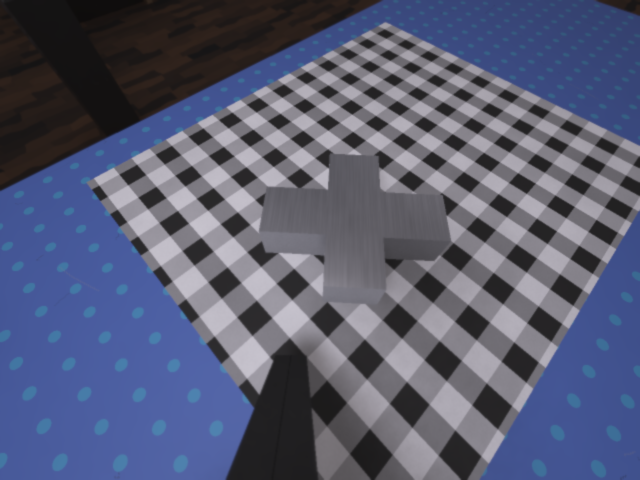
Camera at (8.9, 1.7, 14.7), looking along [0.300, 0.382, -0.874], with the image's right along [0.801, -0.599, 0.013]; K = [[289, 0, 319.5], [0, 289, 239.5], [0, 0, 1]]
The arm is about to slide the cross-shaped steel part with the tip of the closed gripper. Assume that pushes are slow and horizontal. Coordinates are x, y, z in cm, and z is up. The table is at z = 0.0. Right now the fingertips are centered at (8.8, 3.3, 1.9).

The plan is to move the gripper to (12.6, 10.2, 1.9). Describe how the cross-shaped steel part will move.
It slides, and turns clockwise by about 20° (seen from above).

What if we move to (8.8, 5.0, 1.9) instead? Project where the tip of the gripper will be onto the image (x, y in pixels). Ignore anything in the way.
(269, 331)

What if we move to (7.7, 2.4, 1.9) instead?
(282, 405)

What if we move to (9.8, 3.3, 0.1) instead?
(312, 355)
